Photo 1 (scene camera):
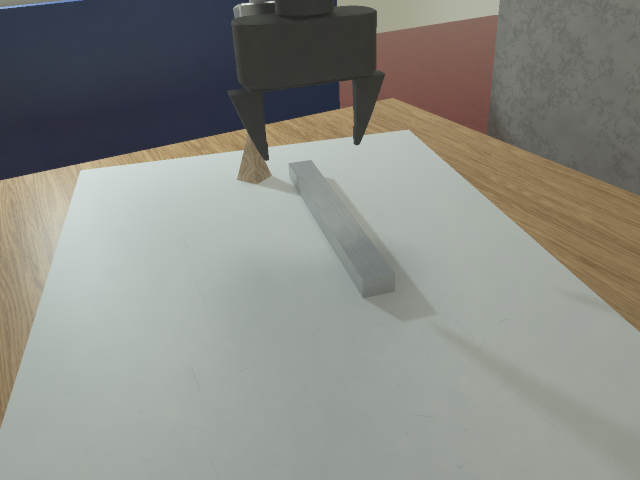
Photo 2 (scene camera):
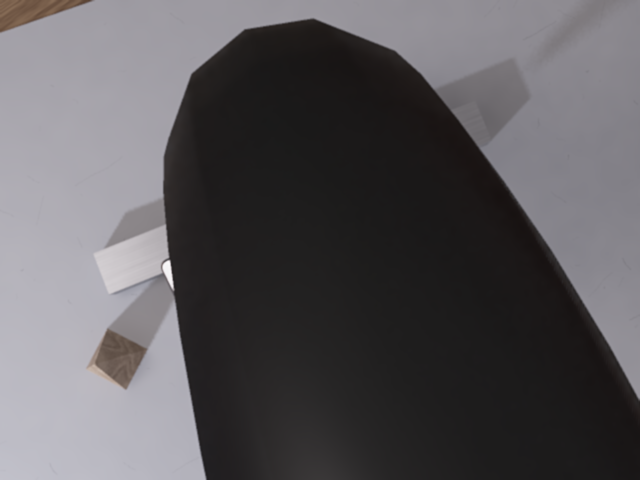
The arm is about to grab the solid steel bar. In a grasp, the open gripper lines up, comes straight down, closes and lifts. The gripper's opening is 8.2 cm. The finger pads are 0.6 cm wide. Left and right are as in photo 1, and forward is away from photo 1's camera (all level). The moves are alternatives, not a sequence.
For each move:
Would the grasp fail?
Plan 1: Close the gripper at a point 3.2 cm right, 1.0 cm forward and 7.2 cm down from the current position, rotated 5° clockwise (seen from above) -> No.
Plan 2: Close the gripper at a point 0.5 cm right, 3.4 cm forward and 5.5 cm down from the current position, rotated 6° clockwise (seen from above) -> Yes.
